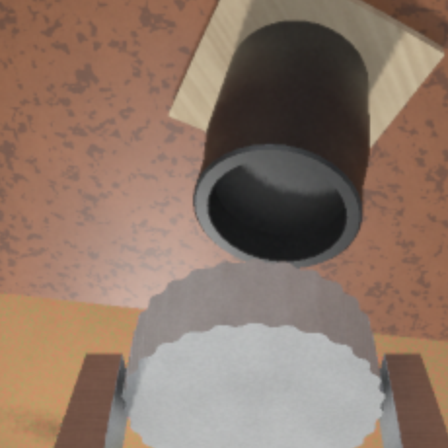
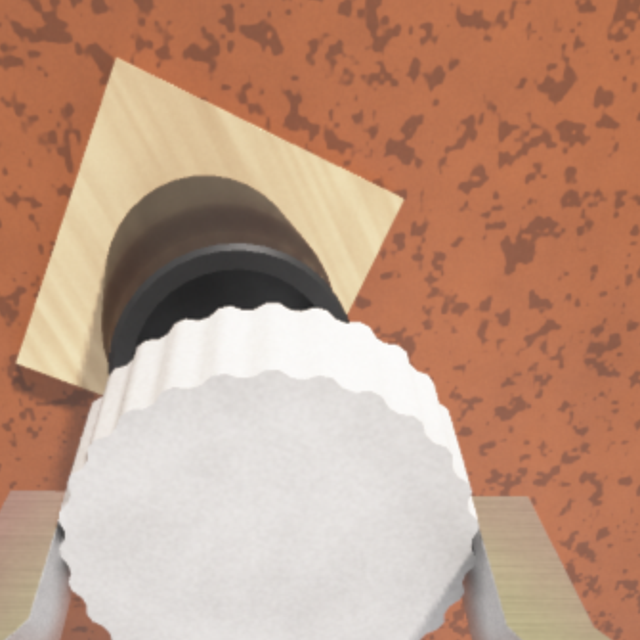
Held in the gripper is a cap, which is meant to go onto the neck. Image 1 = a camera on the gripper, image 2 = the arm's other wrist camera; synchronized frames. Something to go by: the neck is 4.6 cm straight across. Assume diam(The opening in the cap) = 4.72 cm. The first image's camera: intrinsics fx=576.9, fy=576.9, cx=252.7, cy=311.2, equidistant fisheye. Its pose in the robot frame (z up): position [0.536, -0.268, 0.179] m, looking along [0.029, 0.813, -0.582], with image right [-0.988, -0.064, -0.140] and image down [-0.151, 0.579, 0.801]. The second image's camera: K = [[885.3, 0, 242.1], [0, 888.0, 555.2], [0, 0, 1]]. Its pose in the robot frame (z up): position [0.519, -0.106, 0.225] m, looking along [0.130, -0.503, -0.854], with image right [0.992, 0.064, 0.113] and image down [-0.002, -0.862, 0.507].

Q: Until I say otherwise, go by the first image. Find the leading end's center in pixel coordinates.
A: (253,352)
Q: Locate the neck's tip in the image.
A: (276,215)
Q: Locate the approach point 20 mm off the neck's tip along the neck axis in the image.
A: (267,272)
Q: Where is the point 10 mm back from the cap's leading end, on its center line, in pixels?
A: (253,388)
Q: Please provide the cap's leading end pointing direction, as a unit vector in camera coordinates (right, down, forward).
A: [0.00, -0.70, 0.71]
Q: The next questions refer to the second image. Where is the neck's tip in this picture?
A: (234,374)
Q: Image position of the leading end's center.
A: (267,480)
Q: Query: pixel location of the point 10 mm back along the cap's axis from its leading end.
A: (267,524)
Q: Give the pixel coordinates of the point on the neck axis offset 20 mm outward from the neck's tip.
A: (247,415)
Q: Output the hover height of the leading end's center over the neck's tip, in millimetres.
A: 44
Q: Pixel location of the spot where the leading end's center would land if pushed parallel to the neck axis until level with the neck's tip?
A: (235,376)
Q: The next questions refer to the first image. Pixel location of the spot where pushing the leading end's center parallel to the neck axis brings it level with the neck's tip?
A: (276,214)
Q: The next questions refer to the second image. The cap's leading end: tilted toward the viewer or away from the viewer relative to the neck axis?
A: toward
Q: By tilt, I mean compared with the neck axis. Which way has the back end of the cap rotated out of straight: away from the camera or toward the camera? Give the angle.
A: Away from the camera, 7°
